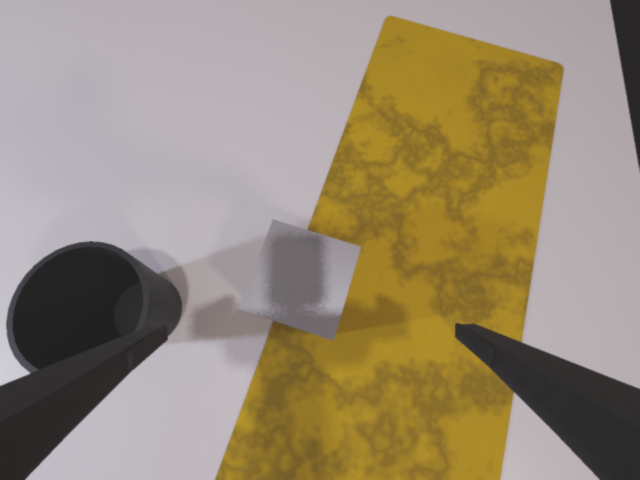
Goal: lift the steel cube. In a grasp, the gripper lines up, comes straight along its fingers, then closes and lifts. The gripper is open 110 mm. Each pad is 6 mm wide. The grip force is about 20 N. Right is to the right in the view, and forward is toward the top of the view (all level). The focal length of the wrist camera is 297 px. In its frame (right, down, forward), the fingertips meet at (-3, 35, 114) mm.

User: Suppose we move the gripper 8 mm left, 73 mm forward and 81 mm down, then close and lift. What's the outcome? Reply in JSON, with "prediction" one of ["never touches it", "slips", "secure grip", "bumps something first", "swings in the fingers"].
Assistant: {"prediction": "slips"}
